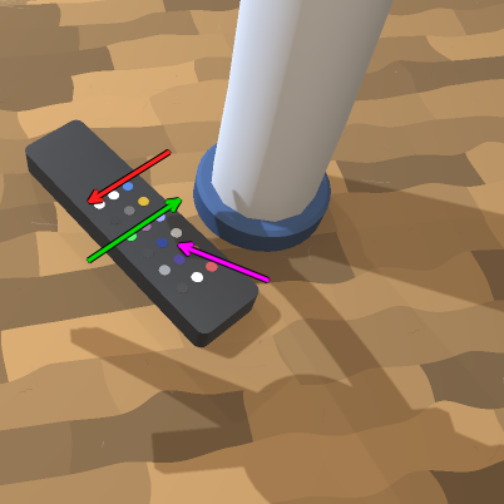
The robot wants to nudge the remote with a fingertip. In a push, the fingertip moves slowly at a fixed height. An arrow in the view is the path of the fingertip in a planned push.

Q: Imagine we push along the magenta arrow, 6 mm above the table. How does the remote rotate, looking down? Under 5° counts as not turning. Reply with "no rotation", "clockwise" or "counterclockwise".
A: clockwise
